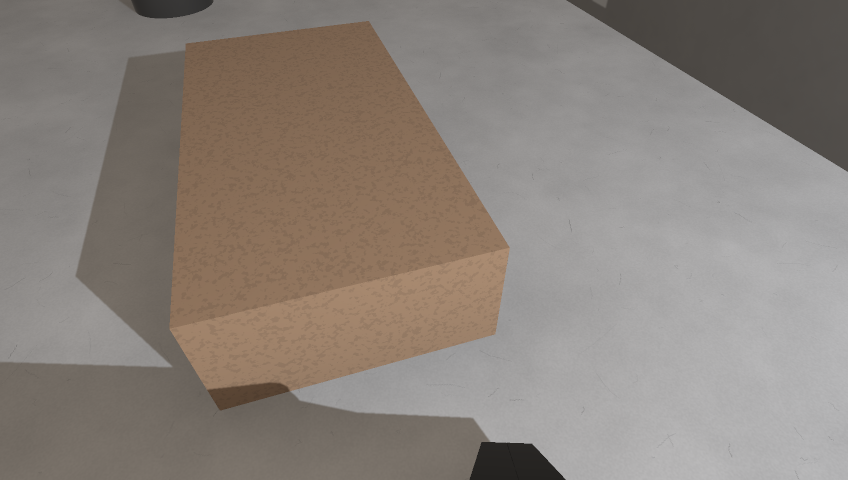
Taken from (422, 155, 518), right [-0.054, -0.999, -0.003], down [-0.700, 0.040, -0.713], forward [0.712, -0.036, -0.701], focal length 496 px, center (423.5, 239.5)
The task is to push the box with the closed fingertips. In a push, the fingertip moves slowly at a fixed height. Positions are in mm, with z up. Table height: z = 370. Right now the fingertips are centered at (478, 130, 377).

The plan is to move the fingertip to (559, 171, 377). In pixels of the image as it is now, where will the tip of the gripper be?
(365, 254)

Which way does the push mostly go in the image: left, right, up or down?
up

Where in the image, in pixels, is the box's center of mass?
(314, 164)

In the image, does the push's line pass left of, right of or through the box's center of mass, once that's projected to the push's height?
Through it

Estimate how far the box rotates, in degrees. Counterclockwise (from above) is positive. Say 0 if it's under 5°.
0

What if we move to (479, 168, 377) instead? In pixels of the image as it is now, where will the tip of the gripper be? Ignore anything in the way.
(370, 461)

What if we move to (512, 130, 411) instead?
(496, 283)

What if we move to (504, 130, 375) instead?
(490, 375)

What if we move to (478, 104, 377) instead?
(594, 451)
